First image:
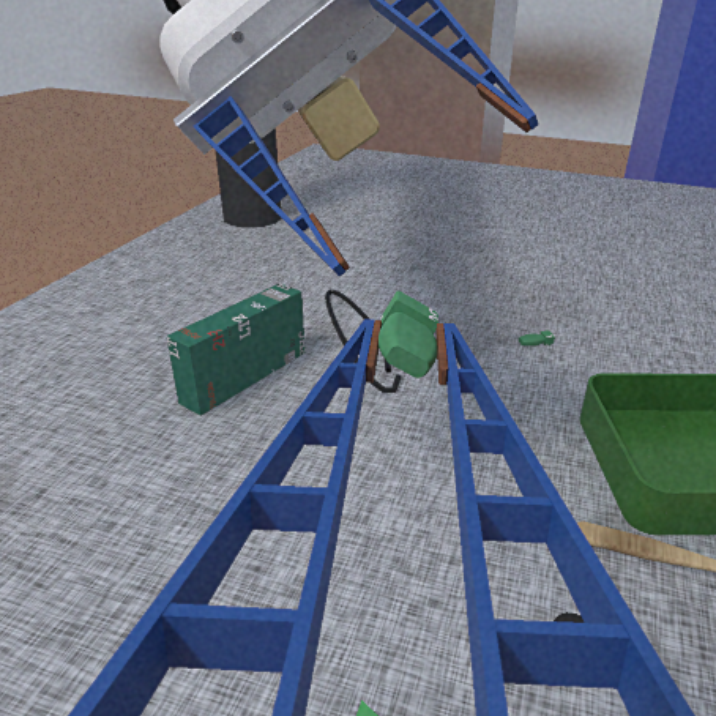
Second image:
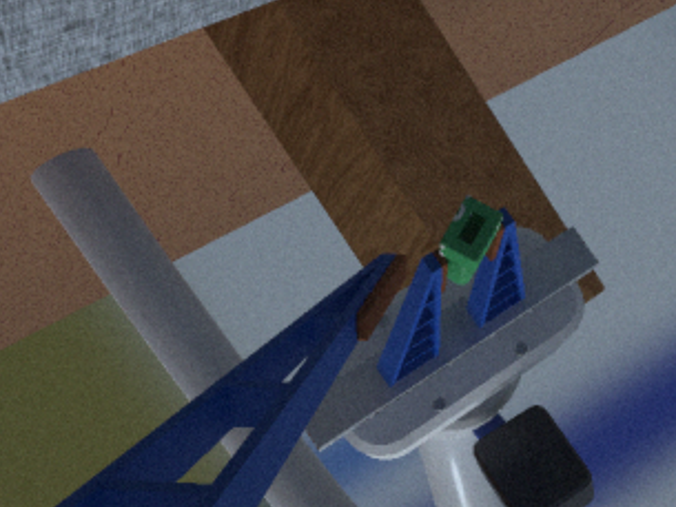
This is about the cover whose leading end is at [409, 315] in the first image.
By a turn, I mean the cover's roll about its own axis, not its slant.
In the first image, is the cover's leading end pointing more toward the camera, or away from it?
away

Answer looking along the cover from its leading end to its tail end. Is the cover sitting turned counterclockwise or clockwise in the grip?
counterclockwise
